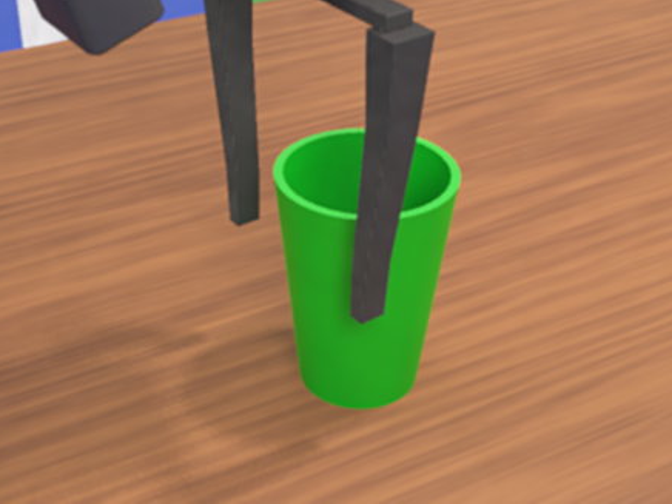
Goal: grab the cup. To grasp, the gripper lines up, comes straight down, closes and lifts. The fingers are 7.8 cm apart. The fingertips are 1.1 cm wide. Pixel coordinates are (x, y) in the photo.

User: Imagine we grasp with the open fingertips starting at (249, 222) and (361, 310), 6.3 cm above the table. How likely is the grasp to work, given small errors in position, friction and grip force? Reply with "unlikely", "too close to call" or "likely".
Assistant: too close to call
